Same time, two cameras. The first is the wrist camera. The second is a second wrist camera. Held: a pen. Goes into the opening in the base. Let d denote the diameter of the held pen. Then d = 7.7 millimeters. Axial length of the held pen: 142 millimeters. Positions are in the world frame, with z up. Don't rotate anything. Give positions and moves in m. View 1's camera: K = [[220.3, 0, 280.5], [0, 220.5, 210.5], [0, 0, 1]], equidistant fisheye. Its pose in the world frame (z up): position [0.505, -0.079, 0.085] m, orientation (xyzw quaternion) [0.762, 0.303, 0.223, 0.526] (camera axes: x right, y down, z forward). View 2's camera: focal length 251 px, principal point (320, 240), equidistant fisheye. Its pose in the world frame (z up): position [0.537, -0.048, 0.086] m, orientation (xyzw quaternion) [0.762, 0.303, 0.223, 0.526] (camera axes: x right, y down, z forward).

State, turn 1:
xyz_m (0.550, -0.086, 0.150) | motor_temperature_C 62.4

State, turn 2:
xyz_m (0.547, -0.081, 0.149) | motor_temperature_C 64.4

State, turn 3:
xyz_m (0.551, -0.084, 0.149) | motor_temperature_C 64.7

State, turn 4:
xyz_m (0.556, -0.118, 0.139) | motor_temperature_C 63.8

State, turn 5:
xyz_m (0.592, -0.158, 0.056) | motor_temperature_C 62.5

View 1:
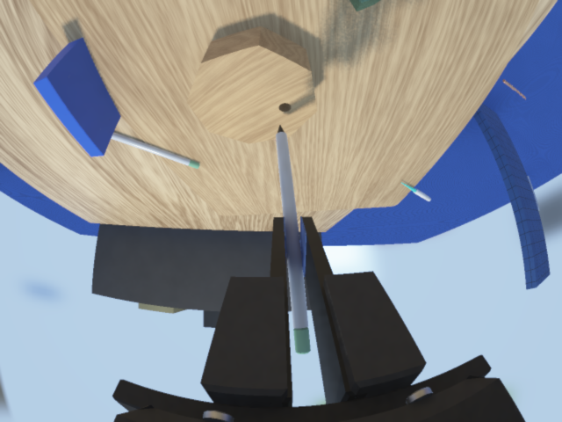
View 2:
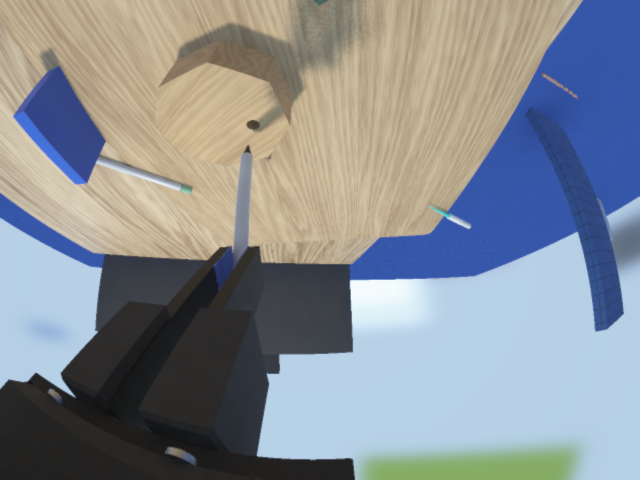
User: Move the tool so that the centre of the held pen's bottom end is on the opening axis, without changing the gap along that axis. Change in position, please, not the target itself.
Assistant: (-0.003, 0.008, 0.000)
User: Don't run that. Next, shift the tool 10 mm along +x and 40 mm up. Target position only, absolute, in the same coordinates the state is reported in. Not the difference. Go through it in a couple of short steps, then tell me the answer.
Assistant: Now at (0.592, -0.158, 0.056)
Move by (0.010, 0.000, 0.040)
x: 0.592 + 0.010 = 0.602
y: -0.158 + 0.000 = -0.158
z: 0.056 + 0.040 = 0.096
Answer: (0.602, -0.158, 0.096)
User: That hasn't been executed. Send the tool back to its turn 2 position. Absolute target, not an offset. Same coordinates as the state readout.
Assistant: (0.547, -0.081, 0.149)
